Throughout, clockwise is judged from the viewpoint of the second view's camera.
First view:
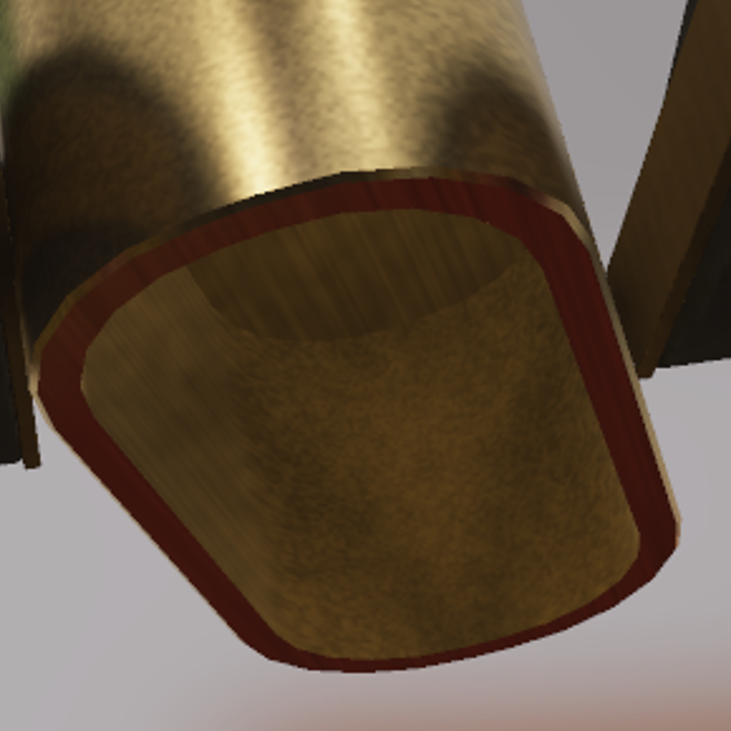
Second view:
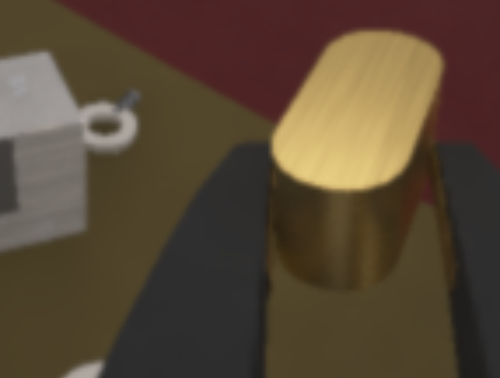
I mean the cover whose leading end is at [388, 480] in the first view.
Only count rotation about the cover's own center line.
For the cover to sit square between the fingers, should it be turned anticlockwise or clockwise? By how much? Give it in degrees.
19° anticlockwise

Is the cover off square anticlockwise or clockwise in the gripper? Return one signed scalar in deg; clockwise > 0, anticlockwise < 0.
19

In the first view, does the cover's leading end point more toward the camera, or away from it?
toward
